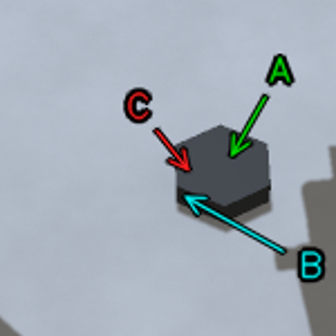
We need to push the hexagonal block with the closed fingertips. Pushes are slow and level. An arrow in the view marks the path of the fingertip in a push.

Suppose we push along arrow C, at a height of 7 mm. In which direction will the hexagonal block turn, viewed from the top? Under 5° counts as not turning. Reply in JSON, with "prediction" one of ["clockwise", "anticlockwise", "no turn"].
{"prediction": "anticlockwise"}
